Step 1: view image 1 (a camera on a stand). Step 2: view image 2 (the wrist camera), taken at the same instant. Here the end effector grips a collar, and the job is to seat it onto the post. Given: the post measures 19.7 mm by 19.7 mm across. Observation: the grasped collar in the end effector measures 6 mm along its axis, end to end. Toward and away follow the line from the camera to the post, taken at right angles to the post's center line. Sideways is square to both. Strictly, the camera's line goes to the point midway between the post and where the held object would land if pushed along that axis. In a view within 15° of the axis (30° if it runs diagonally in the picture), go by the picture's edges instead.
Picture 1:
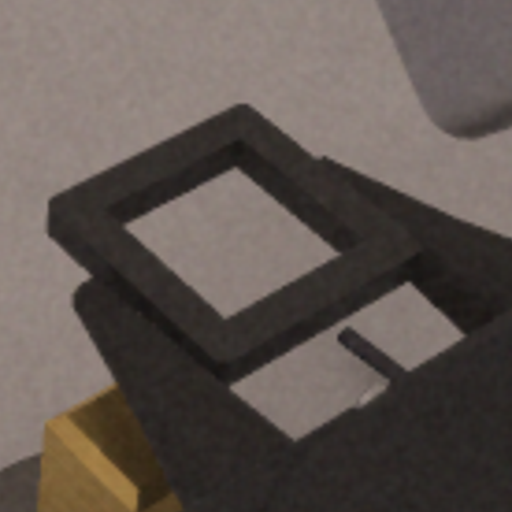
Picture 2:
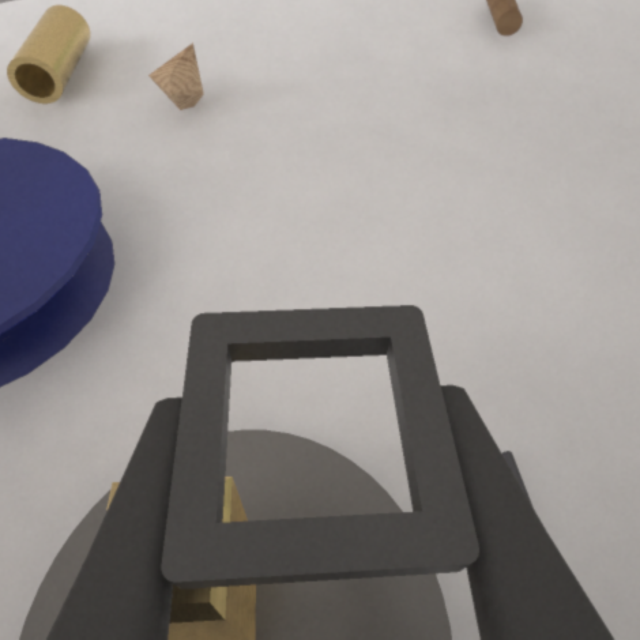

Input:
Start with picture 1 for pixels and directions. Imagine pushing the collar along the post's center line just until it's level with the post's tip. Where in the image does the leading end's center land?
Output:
(219, 305)
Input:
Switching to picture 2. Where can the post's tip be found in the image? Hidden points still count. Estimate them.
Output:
(161, 542)
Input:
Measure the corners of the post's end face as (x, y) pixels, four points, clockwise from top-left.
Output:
(118, 490), (217, 485), (209, 602), (96, 609)
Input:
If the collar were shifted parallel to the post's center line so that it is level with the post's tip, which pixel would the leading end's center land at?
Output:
(313, 459)
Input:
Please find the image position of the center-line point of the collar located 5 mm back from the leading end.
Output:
(314, 420)
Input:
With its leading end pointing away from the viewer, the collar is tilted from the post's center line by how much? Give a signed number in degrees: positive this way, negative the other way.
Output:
0
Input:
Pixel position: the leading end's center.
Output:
(313, 434)
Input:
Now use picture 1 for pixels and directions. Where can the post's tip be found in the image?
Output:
(146, 426)
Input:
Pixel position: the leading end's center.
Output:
(228, 253)
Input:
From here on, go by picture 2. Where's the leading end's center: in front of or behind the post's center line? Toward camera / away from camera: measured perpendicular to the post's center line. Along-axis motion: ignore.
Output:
Behind
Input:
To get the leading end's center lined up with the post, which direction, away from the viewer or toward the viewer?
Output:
Toward
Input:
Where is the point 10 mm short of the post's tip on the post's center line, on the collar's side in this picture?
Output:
(144, 526)
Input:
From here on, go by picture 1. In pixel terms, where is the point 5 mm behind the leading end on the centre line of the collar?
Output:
(233, 228)
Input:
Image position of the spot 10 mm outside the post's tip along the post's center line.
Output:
(152, 378)
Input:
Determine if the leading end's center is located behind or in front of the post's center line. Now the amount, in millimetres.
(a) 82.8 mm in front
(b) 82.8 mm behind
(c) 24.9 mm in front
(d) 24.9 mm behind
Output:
d
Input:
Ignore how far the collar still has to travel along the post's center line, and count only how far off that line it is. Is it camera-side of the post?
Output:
No.
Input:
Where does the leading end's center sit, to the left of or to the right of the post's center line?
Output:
Right
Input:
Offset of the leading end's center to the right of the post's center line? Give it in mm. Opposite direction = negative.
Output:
7.6
